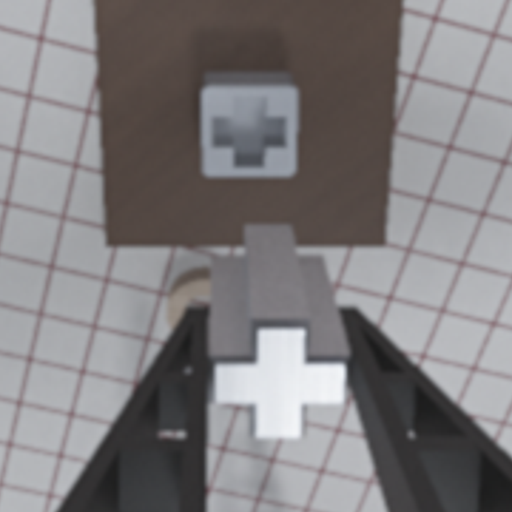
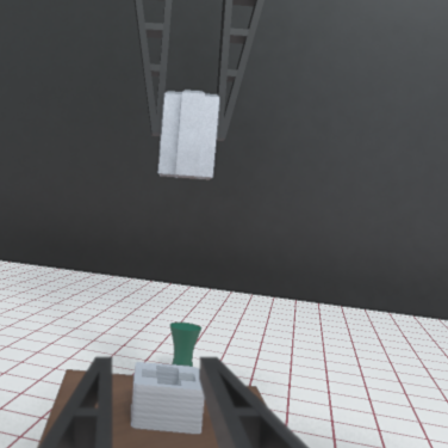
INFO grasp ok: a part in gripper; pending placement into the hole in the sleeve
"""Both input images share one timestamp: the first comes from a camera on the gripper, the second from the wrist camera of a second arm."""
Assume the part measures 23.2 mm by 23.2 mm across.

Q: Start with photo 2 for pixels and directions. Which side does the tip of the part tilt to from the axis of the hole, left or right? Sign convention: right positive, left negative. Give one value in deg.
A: 0
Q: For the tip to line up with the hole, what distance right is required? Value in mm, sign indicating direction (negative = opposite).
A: 0.1
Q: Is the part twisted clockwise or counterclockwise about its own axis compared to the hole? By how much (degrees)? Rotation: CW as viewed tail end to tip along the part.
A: 0 deg
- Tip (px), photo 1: (266, 272)
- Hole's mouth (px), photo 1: (249, 132)
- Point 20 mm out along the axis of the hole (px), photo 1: (252, 154)
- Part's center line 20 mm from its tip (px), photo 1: (272, 327)
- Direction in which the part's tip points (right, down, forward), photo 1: [0.00, -0.31, 0.95]
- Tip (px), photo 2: (184, 177)
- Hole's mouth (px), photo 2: (168, 375)
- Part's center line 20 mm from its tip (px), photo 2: (188, 131)
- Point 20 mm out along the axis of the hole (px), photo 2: (172, 331)
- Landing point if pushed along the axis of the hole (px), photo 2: (168, 375)
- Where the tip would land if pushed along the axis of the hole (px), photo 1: (249, 132)
